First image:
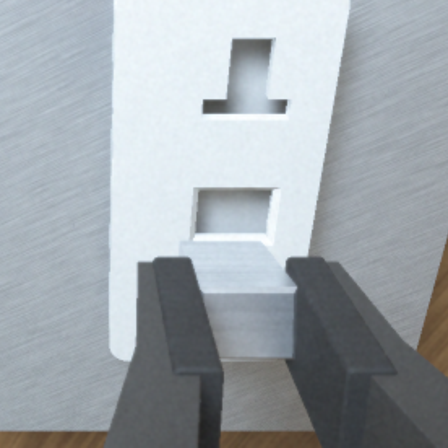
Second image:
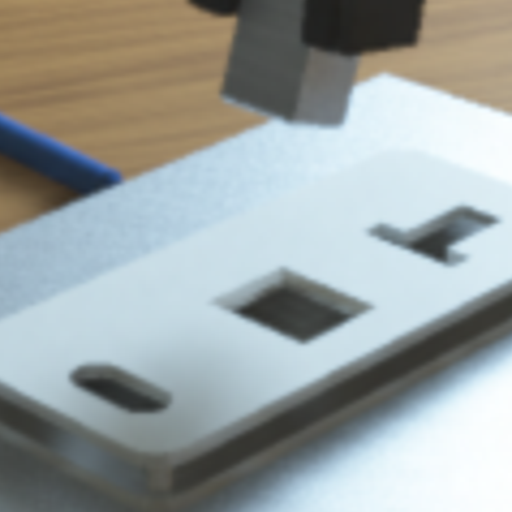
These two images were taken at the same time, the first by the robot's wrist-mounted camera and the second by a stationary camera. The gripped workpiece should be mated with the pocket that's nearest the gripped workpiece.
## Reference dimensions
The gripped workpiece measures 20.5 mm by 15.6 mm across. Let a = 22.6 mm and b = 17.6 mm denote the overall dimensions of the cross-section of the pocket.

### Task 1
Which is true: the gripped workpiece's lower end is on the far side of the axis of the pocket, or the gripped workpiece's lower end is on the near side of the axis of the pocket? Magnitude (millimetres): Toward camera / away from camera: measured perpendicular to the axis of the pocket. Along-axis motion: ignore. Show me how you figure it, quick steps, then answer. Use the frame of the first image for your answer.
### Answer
The first image: leading end at (218, 269), pocket at (234, 217)
The second image: leading end at (280, 115), pocket at (292, 304)
Let g be the gap along the axis, d the offset away from the first image's camera, and s the offset to the right in the first image
s ≈ -8.2 mm
In the first image it looks 11.1 mm out along the axis: 0.62 g + 0.78 d + 0.02 s = 11.1
In the second image it looks 37.4 mm out along the axis: 0.89 g - 0.41 d - 0.2 s = 37.4
Solving: g = 34.3 mm, d = -12.8 mm
Final answer: 12.8 mm to the near side
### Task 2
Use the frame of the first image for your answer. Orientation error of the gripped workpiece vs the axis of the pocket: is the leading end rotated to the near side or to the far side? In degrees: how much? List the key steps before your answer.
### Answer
If it were straight, the gripped workpiece would be seen about 42° from end-on
It's seen about 24° from end-on
Its rear end leans 42 - 24 = 18° to the near side, so its leading end points to the far side
Final answer: 18° to the far side
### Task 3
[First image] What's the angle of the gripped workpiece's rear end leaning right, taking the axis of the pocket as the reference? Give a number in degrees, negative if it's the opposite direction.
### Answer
6
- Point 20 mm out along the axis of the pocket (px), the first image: (249, 261)
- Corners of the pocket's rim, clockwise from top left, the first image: (199, 193), (274, 193), (267, 240), (195, 240)
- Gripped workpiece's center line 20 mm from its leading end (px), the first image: (236, 303)
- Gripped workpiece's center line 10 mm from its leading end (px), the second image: (291, 66)
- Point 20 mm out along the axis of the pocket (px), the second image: (290, 212)
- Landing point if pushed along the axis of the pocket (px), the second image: (283, 270)
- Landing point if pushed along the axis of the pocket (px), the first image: (197, 190)
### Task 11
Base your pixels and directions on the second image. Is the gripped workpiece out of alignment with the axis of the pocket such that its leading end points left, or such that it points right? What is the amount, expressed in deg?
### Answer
14° left
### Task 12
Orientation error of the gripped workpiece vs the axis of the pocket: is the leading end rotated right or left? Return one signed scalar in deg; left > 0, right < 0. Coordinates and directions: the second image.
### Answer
14
